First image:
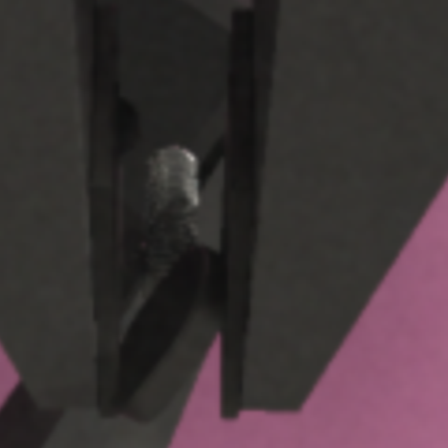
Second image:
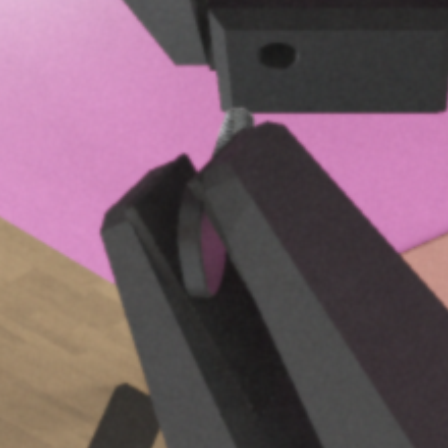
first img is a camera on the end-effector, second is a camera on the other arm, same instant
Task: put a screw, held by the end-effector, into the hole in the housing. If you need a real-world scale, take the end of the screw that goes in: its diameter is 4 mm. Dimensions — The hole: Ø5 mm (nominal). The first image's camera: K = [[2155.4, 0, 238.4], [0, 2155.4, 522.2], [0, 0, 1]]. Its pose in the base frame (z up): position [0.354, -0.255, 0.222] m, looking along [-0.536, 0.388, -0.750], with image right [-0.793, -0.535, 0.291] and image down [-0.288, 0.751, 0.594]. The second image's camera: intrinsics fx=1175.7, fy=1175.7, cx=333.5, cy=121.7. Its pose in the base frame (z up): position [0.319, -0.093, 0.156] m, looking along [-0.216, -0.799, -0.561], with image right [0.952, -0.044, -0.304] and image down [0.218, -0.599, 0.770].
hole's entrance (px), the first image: (109, 126)
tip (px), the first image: (171, 167)
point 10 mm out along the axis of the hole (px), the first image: (107, 167)
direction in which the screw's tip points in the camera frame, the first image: [-0.01, -0.69, 0.72]
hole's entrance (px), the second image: (277, 56)
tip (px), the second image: (240, 119)
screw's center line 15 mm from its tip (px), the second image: (214, 202)
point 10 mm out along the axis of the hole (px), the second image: (275, 119)
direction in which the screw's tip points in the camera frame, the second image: [0.13, -0.63, 0.76]
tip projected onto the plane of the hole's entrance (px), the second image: (243, 68)
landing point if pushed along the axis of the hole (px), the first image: (171, 133)
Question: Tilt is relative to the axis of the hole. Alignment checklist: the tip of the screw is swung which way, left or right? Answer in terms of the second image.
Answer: right
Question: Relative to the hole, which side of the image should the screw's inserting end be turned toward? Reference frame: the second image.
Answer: Left
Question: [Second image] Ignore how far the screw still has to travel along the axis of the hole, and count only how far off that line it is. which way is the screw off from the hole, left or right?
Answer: left
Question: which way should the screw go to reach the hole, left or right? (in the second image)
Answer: right
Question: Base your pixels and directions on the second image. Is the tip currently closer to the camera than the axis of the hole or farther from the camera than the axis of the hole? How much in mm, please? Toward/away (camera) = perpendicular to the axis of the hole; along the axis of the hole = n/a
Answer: 3 mm farther
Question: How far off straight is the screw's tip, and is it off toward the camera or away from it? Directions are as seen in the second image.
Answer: 12°, away from the camera
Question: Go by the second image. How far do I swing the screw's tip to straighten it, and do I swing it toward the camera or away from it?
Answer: 12°, toward the camera
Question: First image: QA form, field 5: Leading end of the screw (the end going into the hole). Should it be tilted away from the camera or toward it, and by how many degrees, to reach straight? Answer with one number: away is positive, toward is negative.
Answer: 15°
